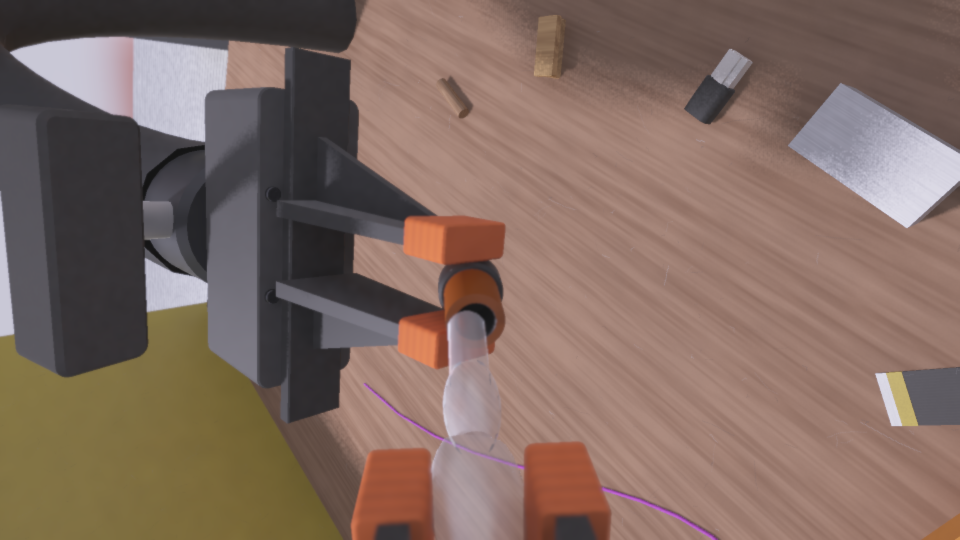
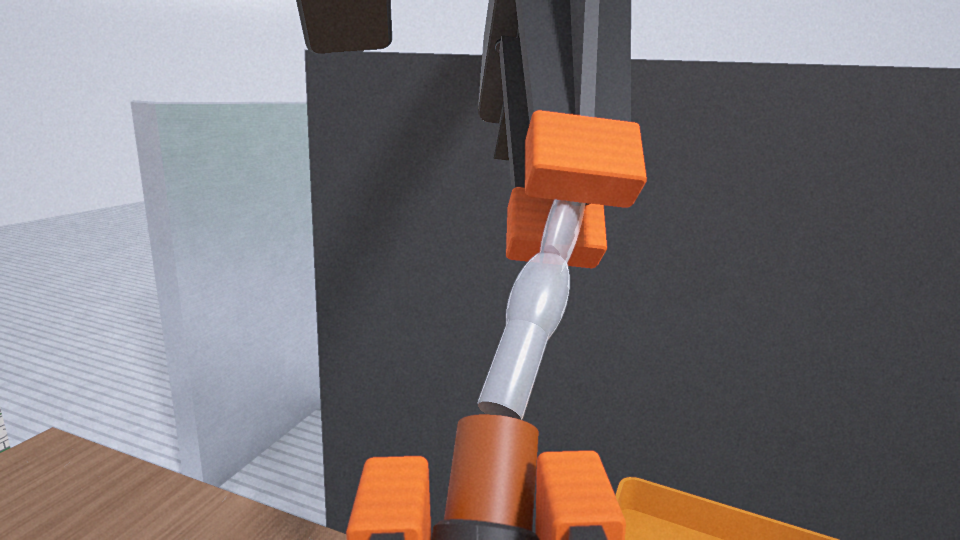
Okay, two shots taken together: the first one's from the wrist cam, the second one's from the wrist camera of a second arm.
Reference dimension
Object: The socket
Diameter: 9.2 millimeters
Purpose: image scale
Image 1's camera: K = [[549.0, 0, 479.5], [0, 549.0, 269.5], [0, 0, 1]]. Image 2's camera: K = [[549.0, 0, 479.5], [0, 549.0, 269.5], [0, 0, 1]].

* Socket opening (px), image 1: [475, 321]
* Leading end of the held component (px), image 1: [466, 325]
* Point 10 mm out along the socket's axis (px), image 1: [478, 342]
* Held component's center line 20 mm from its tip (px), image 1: [471, 389]
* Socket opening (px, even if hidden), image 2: [497, 428]
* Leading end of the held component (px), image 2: [499, 412]
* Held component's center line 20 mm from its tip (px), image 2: [532, 315]
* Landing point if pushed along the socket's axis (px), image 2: [498, 424]
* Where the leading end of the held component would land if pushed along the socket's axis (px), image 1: [465, 320]

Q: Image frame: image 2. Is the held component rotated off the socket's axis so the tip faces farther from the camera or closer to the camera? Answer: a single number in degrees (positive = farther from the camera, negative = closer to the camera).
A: -1

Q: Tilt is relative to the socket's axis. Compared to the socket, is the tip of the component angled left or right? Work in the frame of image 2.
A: Left.

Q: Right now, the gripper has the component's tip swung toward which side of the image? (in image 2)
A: Left
